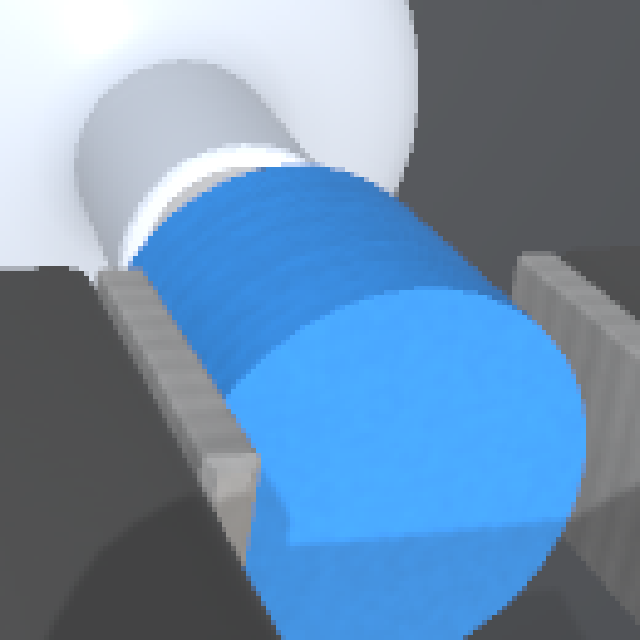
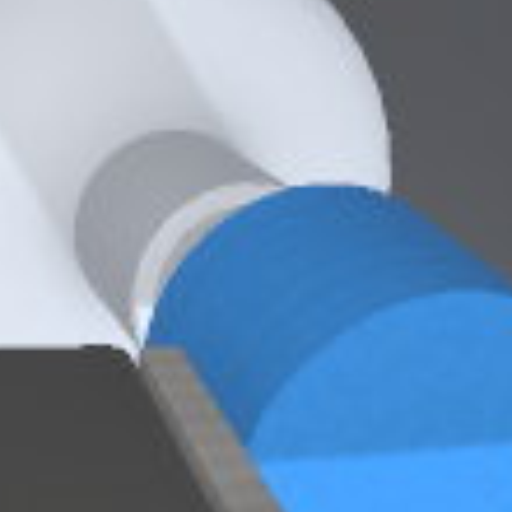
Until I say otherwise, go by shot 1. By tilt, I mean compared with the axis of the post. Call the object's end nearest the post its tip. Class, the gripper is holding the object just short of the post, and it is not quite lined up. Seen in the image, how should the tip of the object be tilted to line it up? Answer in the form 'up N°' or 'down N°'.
up 2.9°
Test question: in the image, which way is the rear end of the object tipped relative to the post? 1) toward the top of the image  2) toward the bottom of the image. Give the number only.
1
